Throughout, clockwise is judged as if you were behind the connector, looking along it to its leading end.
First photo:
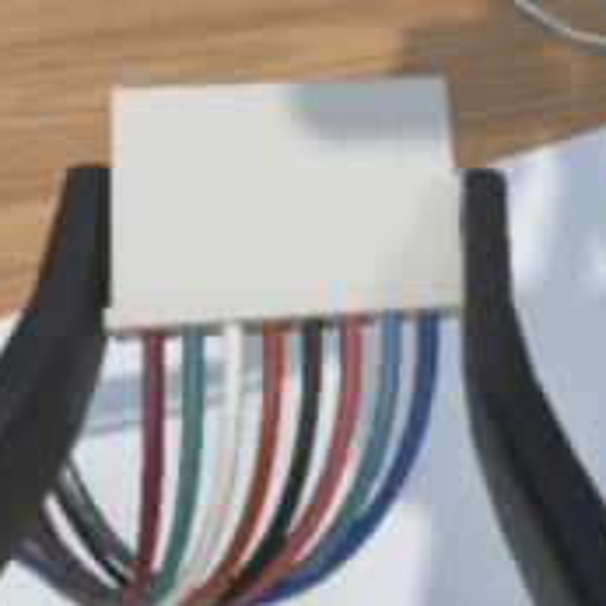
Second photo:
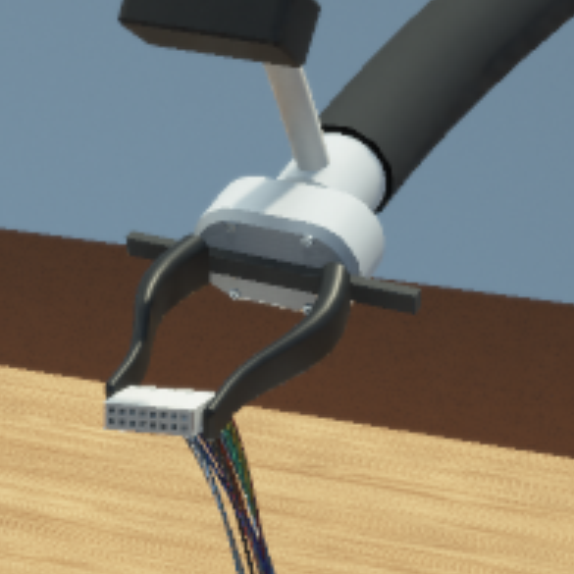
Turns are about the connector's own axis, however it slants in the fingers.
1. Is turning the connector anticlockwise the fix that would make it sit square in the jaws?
Yes
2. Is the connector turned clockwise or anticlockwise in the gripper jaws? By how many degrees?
Clockwise, 7°
